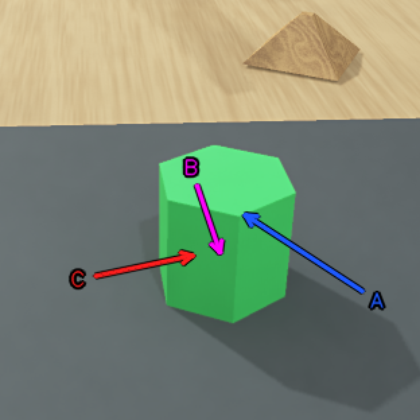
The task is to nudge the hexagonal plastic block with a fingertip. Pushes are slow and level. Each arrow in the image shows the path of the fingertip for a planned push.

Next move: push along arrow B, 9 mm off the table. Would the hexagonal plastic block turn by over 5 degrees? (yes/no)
no

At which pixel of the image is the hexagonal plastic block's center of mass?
(223, 230)

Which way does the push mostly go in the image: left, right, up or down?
down
